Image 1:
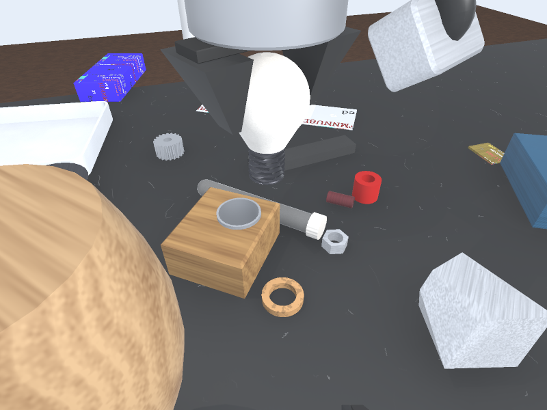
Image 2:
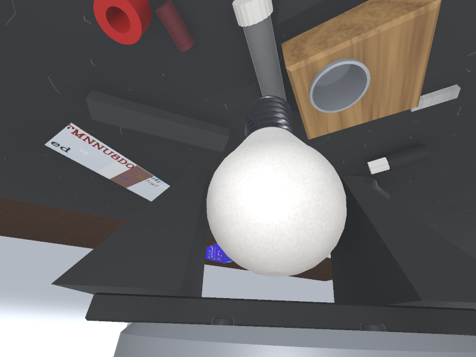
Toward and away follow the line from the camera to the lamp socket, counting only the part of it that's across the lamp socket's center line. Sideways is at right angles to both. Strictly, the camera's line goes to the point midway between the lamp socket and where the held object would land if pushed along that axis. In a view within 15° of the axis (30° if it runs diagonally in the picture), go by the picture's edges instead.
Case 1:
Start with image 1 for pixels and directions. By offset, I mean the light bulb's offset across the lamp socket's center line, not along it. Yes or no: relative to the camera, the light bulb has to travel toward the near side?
Yes
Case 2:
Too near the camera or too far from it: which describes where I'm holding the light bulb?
Too far from it.
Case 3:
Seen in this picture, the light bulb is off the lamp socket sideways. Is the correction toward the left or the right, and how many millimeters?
Toward the left, 20.4 mm
